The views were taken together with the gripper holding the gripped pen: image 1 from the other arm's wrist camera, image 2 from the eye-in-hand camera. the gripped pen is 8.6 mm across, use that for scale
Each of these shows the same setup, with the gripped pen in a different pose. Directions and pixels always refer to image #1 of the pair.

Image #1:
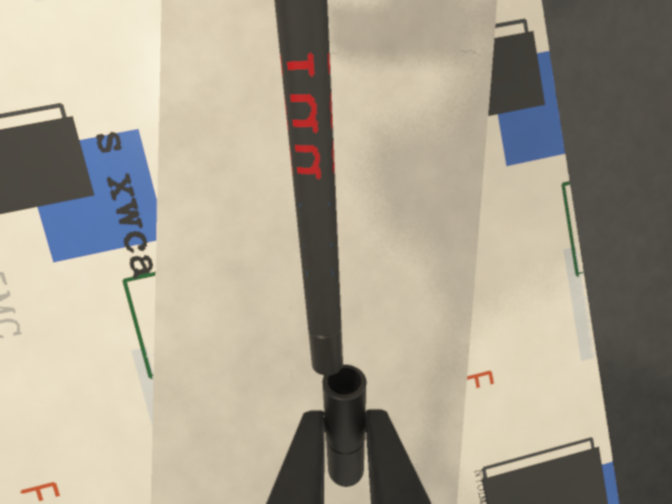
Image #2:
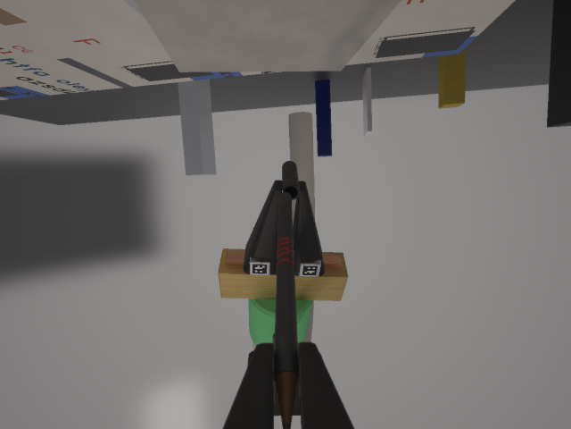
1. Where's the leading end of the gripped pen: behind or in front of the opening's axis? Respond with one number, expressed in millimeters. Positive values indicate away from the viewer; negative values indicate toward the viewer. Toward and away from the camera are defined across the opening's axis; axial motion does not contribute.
0.0

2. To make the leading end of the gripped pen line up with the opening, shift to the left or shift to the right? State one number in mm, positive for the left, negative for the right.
-4.4

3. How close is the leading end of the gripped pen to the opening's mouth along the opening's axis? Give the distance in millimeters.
6.0 mm

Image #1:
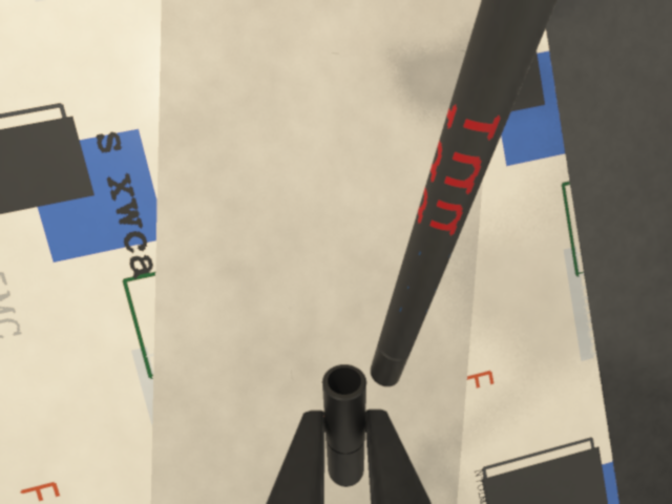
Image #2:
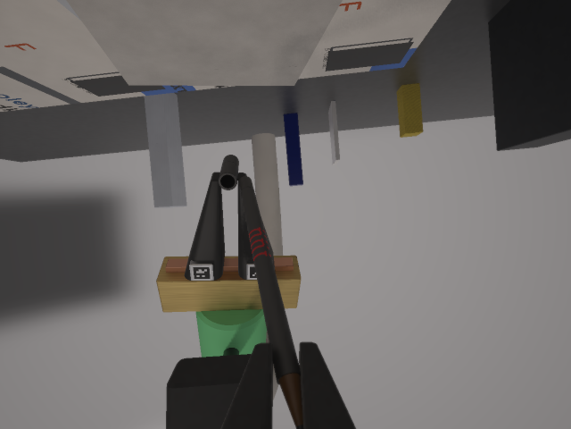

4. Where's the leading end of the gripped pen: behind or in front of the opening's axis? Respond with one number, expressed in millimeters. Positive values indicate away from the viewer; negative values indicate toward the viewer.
2.0

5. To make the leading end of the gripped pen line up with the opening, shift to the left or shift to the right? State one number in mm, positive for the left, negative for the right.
11.1

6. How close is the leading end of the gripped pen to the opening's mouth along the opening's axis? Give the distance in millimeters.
0.9 mm
